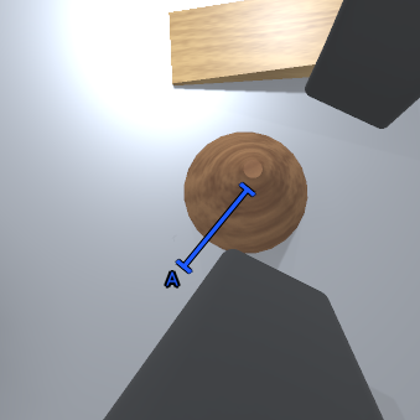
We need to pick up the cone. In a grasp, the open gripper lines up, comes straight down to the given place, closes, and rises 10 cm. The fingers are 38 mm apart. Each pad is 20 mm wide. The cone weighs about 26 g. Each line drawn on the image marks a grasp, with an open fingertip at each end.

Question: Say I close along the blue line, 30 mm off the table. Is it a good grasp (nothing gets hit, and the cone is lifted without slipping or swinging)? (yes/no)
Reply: no
